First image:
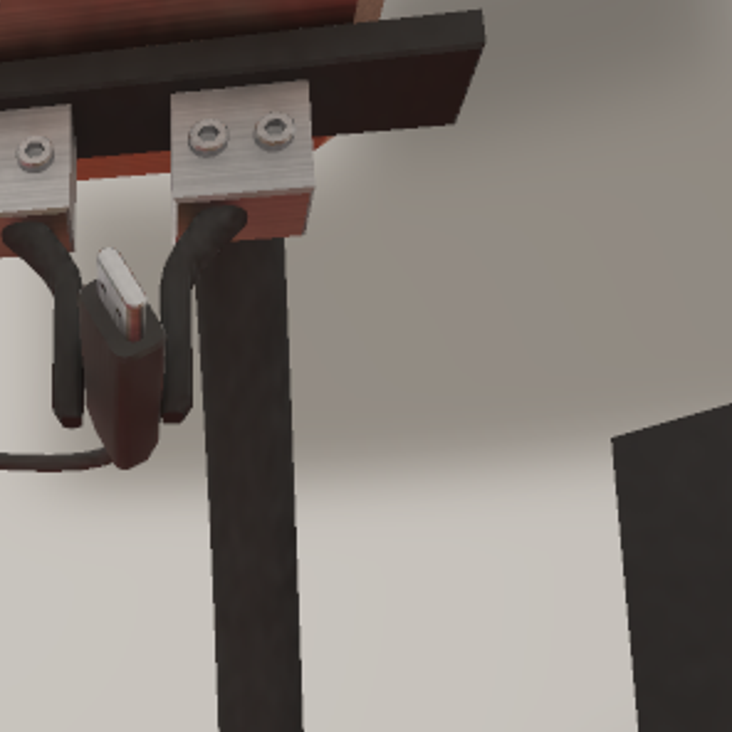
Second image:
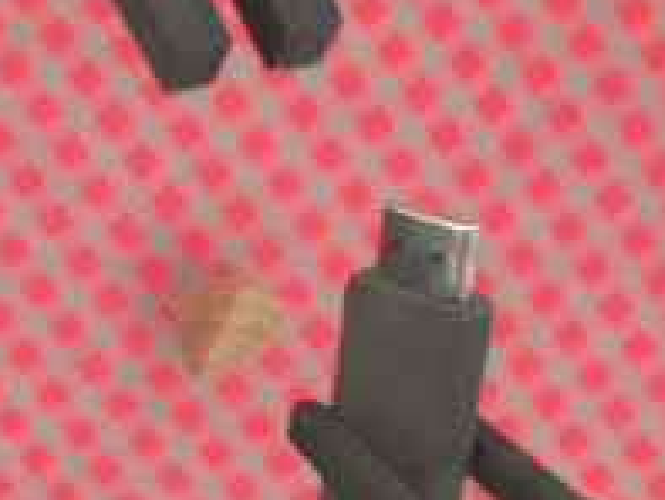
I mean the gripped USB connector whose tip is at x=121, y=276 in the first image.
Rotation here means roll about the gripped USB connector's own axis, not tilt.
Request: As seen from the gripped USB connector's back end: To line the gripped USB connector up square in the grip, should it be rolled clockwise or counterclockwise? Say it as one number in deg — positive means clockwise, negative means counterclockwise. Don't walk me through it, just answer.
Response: -27
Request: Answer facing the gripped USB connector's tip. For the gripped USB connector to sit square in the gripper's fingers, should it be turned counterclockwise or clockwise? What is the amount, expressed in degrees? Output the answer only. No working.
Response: 27° clockwise
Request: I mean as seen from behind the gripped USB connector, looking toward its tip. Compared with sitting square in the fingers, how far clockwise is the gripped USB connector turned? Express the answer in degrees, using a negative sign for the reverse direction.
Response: 27
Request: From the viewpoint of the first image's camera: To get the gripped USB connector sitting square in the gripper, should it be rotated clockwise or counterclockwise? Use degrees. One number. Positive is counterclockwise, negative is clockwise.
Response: -27
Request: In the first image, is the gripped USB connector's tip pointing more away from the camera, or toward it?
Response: Toward
